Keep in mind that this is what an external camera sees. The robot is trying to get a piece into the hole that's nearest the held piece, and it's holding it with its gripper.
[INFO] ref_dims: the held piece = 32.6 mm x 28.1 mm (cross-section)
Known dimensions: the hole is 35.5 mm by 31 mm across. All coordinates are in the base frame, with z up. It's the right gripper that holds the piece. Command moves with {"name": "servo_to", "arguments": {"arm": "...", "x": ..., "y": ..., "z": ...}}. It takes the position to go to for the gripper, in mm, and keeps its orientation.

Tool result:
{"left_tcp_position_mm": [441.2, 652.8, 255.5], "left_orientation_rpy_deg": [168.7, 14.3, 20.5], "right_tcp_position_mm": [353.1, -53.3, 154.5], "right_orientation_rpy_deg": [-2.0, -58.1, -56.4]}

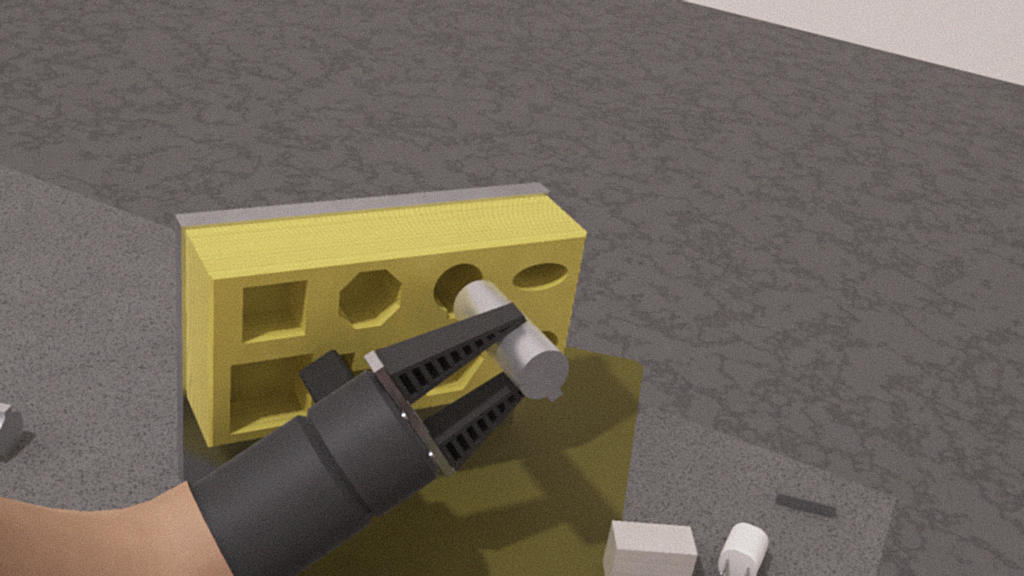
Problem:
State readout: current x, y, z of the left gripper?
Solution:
[441.2, 652.8, 255.5]
